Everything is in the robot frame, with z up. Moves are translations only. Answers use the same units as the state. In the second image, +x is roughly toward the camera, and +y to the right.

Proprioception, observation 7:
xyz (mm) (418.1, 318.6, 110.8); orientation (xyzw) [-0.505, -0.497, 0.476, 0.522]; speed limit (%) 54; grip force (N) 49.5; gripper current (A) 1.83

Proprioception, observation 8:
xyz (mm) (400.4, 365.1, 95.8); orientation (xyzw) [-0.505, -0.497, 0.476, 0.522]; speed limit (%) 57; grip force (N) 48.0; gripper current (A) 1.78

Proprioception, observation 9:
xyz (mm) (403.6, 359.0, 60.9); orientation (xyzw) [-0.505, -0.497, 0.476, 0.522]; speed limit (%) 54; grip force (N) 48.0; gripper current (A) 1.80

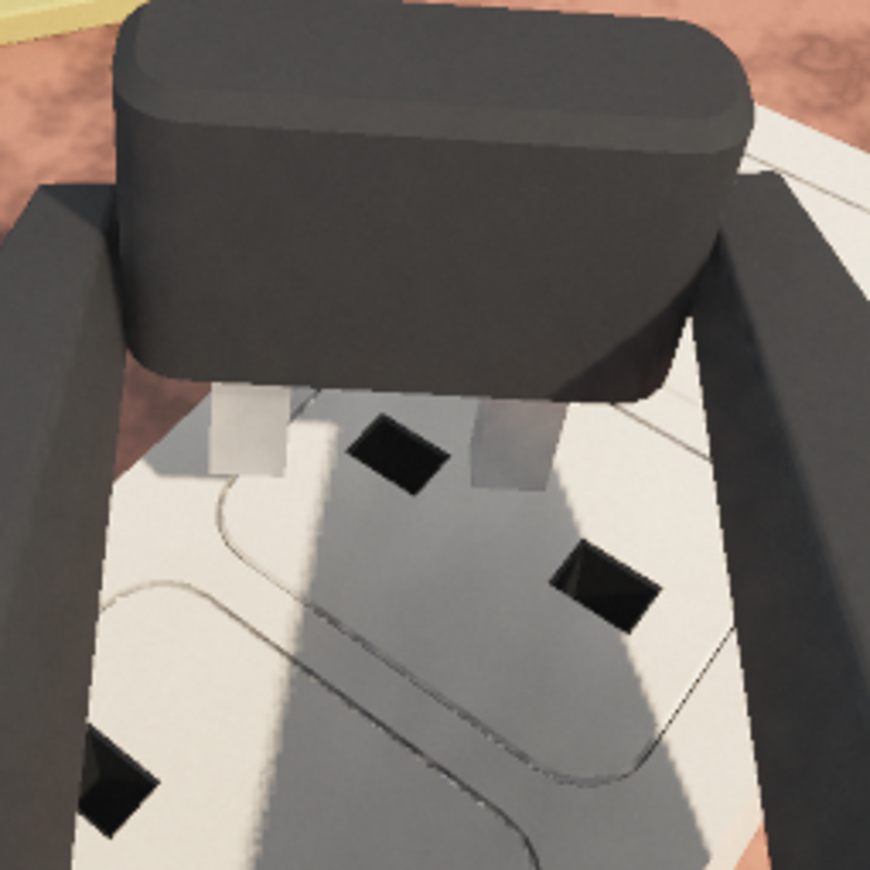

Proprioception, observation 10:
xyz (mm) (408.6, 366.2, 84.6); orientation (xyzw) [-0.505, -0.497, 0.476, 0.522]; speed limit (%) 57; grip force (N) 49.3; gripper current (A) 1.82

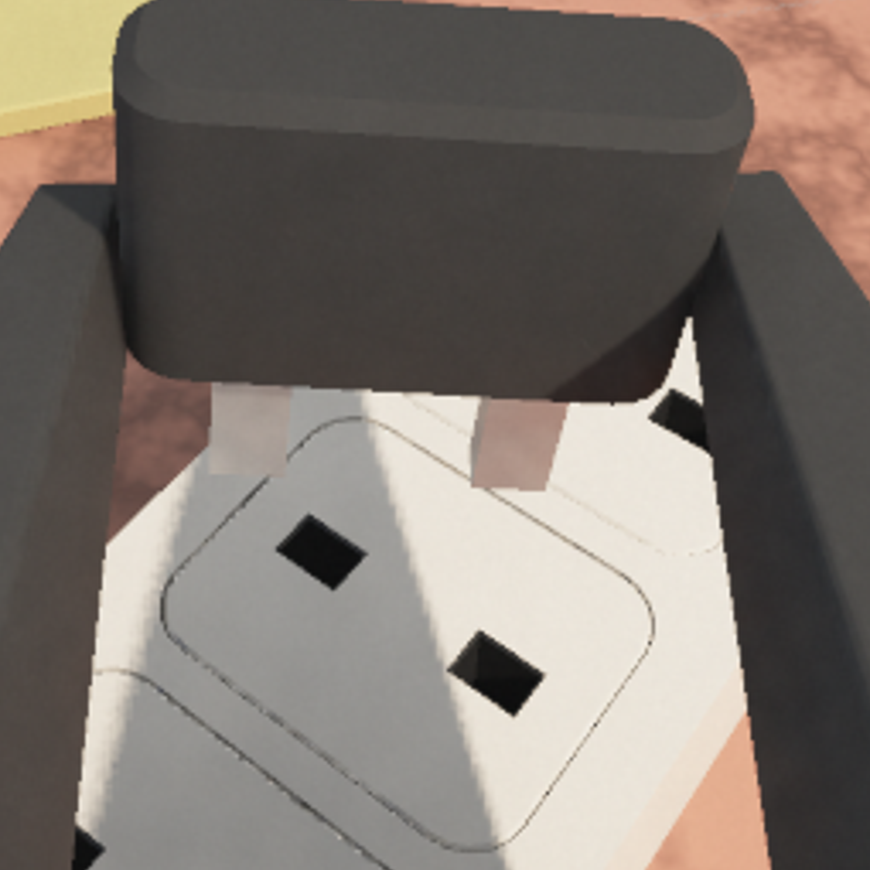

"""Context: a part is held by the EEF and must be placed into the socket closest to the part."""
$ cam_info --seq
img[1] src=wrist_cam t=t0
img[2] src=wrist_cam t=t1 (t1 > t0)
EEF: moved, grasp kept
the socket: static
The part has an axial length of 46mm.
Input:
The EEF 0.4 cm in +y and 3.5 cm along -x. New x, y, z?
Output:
(373.6, 370.2, 84.6)
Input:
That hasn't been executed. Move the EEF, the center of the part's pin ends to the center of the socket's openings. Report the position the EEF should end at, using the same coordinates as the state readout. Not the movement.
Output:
(404.2, 369.7, 53.6)
